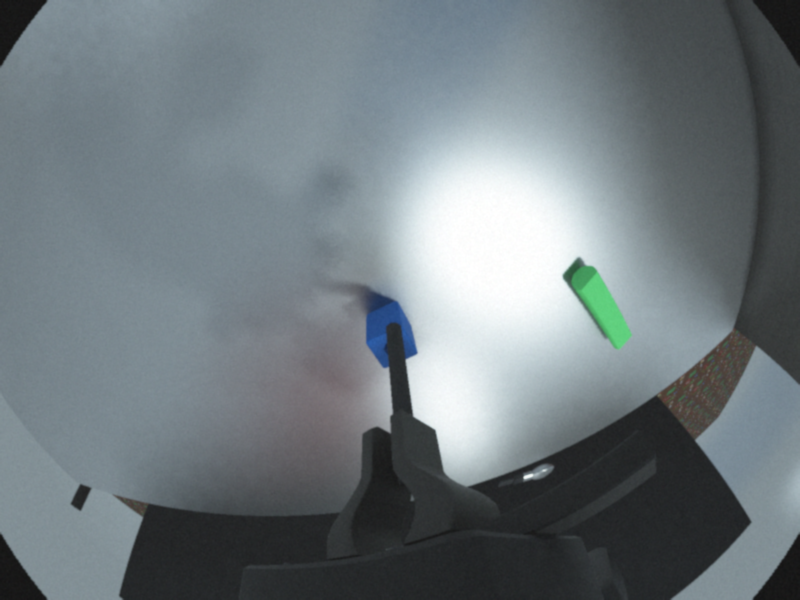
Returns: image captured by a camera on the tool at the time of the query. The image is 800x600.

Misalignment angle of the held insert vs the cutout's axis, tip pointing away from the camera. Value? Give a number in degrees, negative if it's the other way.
-9
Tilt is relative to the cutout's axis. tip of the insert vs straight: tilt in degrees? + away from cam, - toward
-9°
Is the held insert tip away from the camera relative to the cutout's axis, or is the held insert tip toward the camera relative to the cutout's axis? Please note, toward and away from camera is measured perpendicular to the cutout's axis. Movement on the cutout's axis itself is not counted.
Toward
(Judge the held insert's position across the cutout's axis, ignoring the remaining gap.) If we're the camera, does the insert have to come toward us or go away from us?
away from us
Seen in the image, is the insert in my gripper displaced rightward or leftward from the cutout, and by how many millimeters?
Rightward, 1.7 mm
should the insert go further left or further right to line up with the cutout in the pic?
further left
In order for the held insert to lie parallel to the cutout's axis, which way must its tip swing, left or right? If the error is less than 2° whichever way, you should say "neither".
neither
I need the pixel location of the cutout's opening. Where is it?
(392, 348)
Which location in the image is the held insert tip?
(393, 328)
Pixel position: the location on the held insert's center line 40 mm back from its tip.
(401, 403)
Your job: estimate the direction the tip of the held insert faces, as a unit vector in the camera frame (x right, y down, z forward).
[-0.09, -0.58, 0.81]
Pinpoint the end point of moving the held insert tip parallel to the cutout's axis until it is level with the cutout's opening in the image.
(393, 327)
